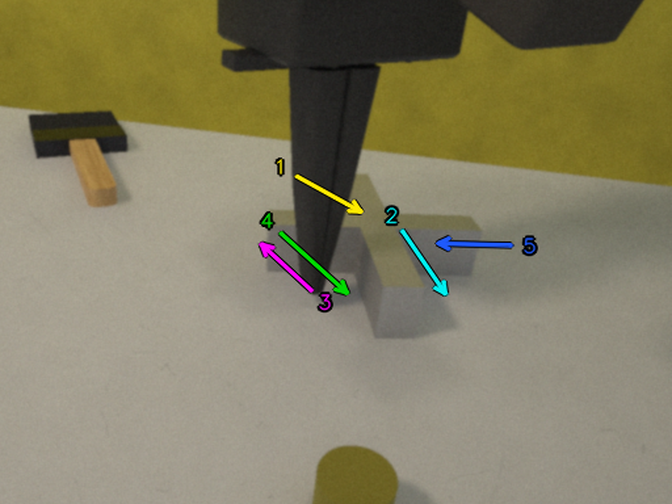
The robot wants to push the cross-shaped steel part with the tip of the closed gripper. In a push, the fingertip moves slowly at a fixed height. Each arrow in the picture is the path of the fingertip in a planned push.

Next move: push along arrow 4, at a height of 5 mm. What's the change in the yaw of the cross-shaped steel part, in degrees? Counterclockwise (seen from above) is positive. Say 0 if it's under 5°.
45
